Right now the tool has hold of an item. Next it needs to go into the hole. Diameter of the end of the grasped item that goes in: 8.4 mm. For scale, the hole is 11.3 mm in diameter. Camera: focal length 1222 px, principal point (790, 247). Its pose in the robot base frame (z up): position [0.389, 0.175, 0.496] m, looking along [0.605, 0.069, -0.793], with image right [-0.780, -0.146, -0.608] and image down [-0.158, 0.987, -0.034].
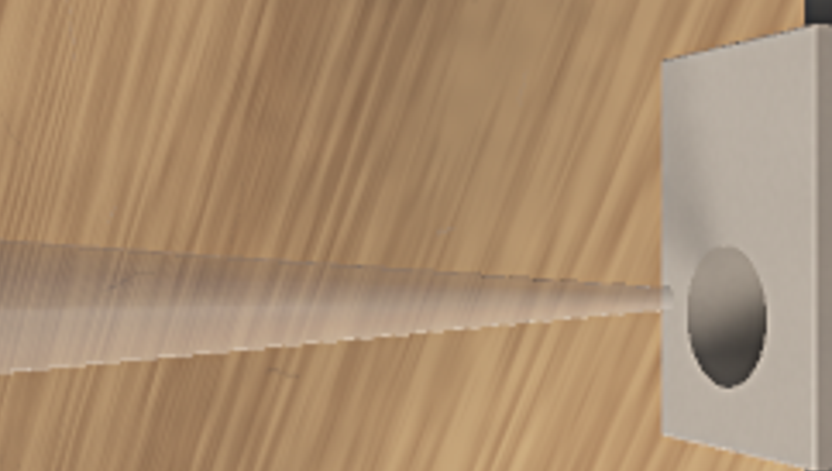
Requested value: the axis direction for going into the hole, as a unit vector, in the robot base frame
[-0.26, -0.07, -0.96]
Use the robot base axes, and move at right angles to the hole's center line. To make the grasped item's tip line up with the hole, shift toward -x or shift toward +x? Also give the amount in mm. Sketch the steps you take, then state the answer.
Move toward the bottom of the picture ≈ 1.5 mm, along [-0.21, 0.98, -0.02]
Move further from the camera ≈ -0.1 mm, along [0.94, 0.20, -0.27]
x: 1.5 × -0.21 + -0.1 × 0.94 = -0.4 mm
=> -x, 0.4 mm
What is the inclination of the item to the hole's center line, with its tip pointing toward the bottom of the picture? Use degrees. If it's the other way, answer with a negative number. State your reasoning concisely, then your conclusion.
Tip at (668, 298)
30 mm back along its center line: (248, 303)
If it were straight, that would be at (251, 310)
The difference has a component of 7.4 px toward the top of the picture
At about 16.12 px/mm, that's 7.4 / 16.12 = 0.5 mm
Its rear end leans asin(0.5 / 30) = 1° that way, so its tip points toward the bottom of the picture
=> 1
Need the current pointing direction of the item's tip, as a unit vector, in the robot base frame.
[-0.28, -0.06, -0.96]
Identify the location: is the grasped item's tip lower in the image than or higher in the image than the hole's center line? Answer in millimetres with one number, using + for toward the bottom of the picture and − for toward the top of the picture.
-1.5
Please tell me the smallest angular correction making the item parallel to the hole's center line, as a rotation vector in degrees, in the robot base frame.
[-1, -2, 0]
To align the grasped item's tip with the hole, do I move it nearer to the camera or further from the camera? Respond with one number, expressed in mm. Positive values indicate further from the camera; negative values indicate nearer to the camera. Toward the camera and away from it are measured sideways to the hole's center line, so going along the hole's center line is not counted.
-0.1
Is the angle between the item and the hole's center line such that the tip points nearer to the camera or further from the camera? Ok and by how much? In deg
nearer, 1 deg
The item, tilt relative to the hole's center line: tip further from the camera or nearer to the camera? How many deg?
nearer, 1 deg
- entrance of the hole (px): (724, 316)
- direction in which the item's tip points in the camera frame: [0.81, 0.01, 0.58]
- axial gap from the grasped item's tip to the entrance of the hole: 5.1 mm
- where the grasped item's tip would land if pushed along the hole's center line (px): (723, 296)
